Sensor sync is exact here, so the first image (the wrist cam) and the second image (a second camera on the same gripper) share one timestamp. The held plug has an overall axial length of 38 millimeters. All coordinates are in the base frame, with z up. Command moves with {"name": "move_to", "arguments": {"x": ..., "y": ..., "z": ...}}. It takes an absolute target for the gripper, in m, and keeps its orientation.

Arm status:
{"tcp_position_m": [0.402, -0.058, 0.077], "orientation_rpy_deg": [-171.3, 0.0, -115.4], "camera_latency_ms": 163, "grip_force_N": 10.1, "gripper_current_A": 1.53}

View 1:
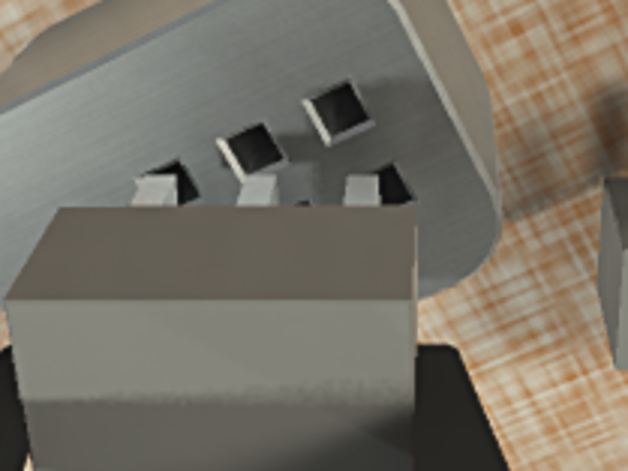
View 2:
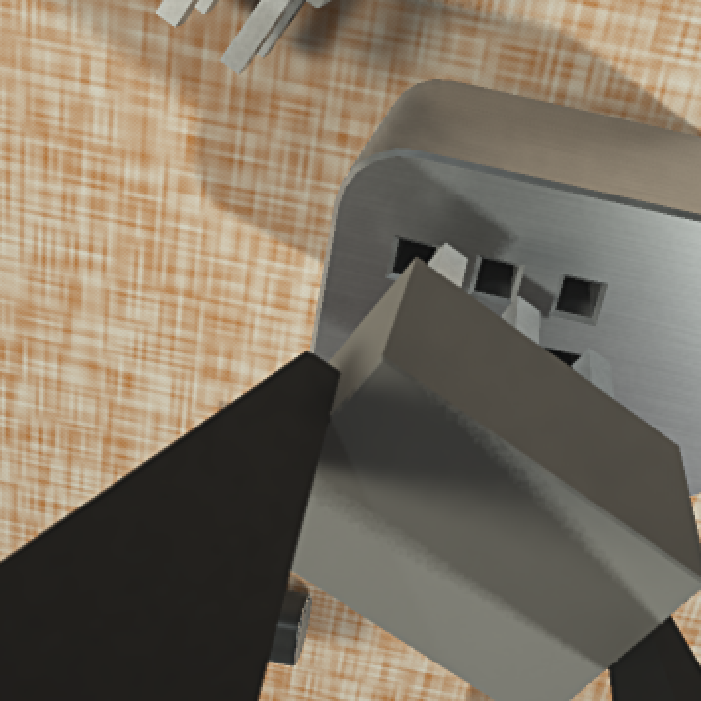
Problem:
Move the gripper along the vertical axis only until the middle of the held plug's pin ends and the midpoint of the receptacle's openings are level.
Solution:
{"name": "move_to", "arguments": {"x": 0.402, "y": -0.058, "z": 0.068}}
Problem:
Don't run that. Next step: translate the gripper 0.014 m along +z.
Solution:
{"name": "move_to", "arguments": {"x": 0.402, "y": -0.058, "z": 0.091}}
